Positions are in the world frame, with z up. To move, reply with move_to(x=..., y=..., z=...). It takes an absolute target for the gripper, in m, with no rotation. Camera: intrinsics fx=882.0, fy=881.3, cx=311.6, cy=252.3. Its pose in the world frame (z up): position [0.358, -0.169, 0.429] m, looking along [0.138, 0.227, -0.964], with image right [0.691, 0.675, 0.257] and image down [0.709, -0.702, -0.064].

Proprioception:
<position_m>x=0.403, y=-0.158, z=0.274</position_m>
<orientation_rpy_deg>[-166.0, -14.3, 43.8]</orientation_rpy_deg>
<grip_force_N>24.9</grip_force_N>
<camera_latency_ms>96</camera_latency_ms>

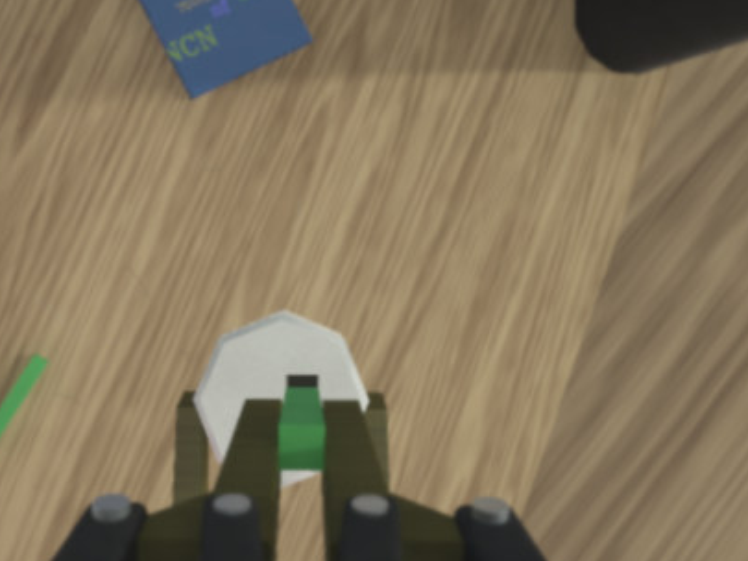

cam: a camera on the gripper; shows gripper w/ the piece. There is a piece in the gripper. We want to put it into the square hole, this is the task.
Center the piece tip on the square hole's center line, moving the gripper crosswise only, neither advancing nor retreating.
move_to(x=0.403, y=-0.158, z=0.274)
